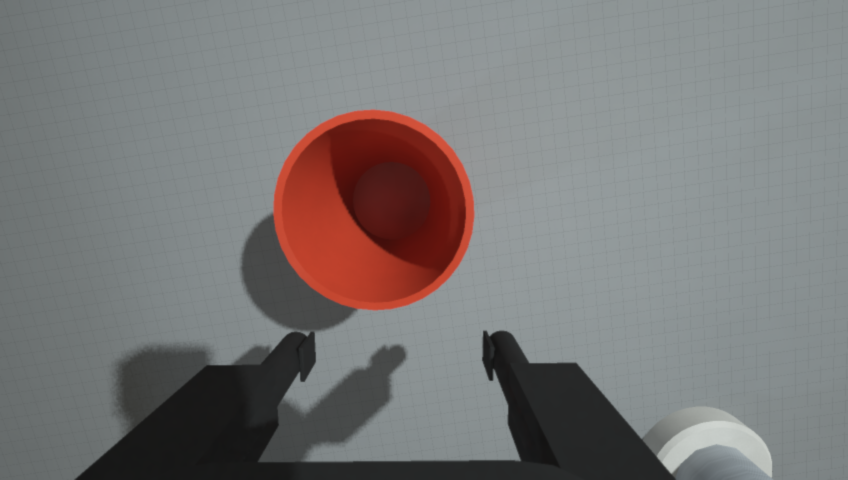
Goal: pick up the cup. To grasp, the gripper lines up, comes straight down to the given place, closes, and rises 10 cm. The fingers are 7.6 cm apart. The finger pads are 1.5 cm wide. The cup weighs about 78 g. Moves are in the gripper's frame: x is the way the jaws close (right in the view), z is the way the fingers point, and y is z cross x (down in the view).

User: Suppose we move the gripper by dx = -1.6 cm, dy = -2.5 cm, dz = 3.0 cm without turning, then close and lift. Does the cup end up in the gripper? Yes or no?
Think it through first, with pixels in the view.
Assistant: Open fingertips: (299, 275) and (444, 274)
Their height above the table: 6.6 cm
Way in: clear.
The fingers overlap it by 3.4 cm from their tips.
They meet a corner or a slope.
That's too steep for friction to hold.
Answer: No

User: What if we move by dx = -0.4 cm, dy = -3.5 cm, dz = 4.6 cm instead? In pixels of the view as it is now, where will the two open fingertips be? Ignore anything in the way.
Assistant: (328, 251) and (462, 250)

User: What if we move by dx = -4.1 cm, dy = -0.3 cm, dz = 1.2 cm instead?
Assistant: (237, 330) and (394, 329)

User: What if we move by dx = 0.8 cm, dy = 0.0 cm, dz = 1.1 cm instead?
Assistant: (339, 336) and (495, 335)

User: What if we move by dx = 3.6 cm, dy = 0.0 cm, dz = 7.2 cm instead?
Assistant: (403, 296) and (520, 296)
